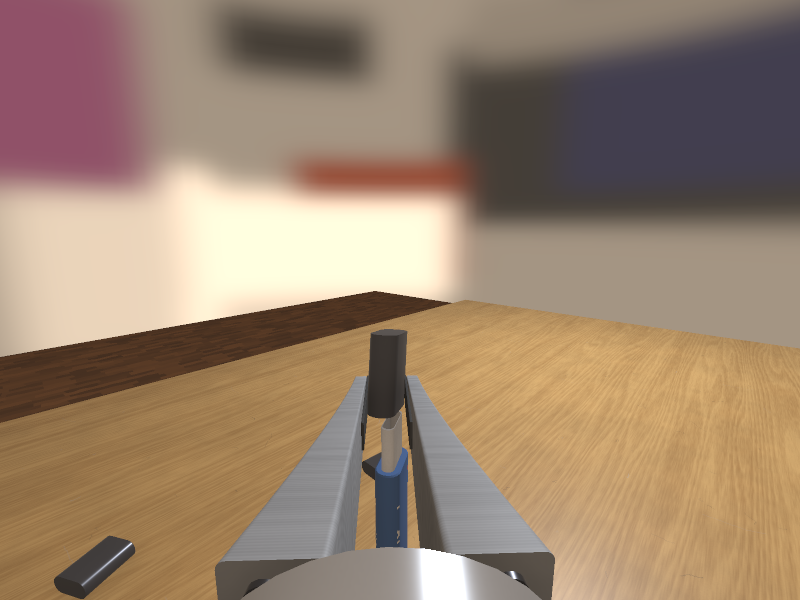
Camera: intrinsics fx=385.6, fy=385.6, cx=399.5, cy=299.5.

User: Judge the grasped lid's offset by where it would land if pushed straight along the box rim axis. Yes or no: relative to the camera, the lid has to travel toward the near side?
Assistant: No
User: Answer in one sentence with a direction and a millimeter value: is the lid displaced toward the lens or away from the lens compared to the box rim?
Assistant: It is displaced 15.4 mm toward the lens.
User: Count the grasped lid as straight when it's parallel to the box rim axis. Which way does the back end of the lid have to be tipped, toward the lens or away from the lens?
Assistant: Toward the lens
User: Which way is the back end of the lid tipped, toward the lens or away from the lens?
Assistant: Away from the lens
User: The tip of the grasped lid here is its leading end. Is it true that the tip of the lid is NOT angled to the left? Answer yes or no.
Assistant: no
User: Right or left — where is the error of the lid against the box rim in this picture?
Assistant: Left
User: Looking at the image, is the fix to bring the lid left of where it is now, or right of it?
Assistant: The fix is to bring it right.
